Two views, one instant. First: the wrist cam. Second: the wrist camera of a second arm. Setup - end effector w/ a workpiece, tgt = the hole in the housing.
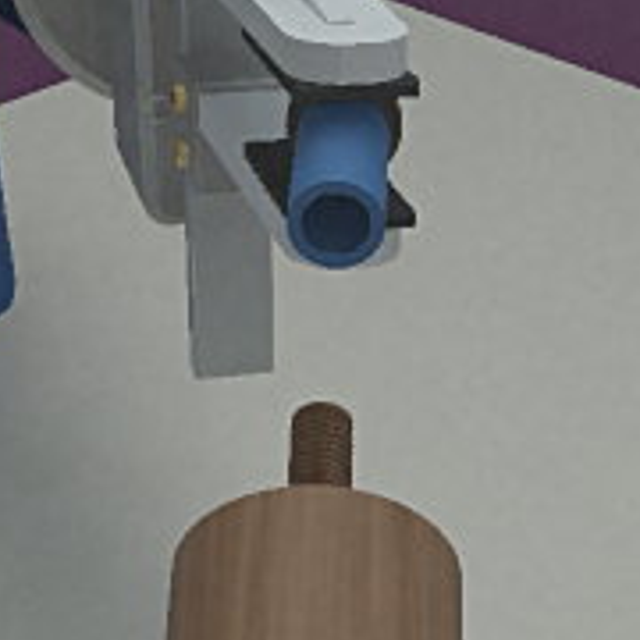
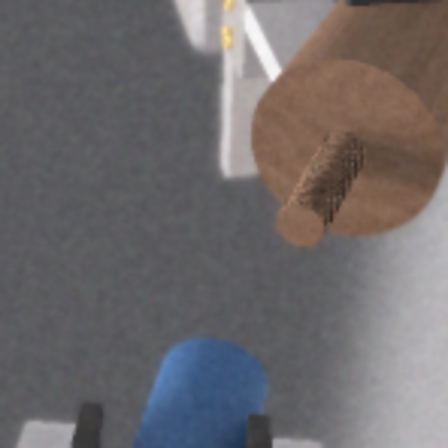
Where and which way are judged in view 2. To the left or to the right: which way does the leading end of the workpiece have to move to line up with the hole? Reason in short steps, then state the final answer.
Leading end at (299, 225), hole at (214, 380)
Gap along the axis ≈ 28.9 mm
Pushed straight in, it lands at (255, 388)
Its miss has a component of 42.3 px to the right
Scale that way ≈ 10.25 px/mm
Offset = 42.3 / 10.25 = 4.1 mm
Answer: Left
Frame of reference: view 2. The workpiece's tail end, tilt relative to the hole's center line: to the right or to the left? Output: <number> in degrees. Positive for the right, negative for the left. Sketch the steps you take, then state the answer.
Leading end at (299, 225)
50 mm back along its center line: (402, 54)
If it were straight, that would be at (351, 36)
The difference has a component of 53.7 px to the right
At about 6.96 px/mm, that's 53.7 / 6.96 = 7.7 mm
Its tail end leans asin(7.7 / 50) = 9° that way, so its leading end points to the left
Answer: 9
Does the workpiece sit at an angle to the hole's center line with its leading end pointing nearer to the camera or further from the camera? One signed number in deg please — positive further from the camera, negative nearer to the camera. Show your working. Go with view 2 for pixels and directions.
Leading end at (299, 225)
50 mm back along its center line: (402, 54)
If it were straight, that would be at (351, 36)
The difference has a component of 1.3 px further from the camera
At about 6.25 px/mm, that's 1.3 / 6.25 = 0.2 mm
Its tail end leans asin(0.2 / 50) = 0° that way
Answer: 0
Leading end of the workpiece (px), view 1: (321, 421)
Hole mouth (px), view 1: (335, 225)
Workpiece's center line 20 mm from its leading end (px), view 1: (316, 588)
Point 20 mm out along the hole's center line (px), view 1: (326, 331)
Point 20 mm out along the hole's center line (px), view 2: (250, 264)
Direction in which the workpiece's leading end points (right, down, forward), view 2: [-0.34, 0.49, -0.80]
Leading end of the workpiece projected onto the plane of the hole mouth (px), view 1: (335, 259)
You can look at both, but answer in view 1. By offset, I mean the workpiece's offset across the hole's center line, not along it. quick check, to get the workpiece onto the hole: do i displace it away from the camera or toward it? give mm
toward the camera, 4.2 mm
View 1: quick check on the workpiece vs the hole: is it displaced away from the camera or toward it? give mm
away from the camera, 4.2 mm
